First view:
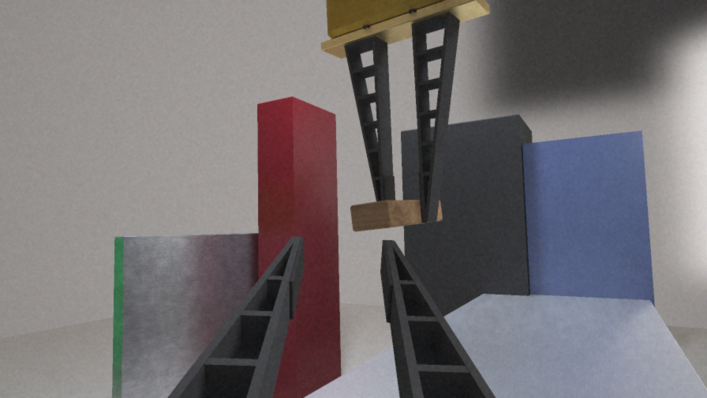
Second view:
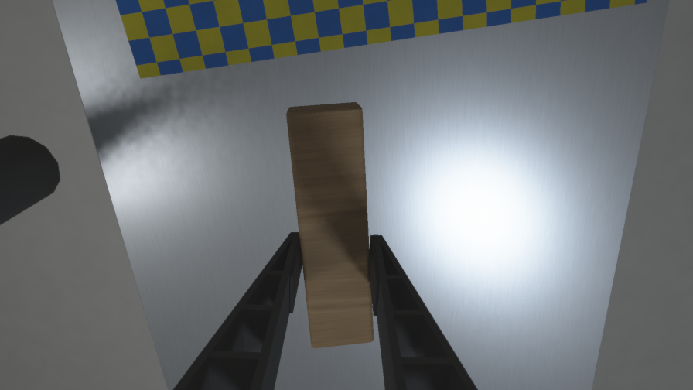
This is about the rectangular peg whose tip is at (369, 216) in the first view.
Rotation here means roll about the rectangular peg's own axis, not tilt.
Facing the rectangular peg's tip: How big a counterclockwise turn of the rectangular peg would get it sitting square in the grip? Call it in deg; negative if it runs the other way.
-5
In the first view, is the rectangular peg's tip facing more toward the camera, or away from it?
Toward
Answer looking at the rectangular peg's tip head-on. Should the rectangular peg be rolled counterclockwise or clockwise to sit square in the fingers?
Clockwise
